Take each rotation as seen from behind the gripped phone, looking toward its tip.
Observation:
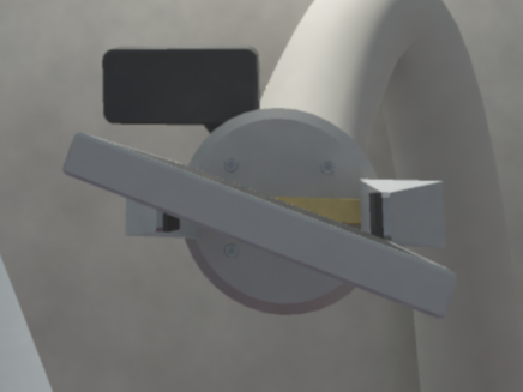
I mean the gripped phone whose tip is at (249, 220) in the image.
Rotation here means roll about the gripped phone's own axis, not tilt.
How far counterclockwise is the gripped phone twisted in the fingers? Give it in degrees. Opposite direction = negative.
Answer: 19
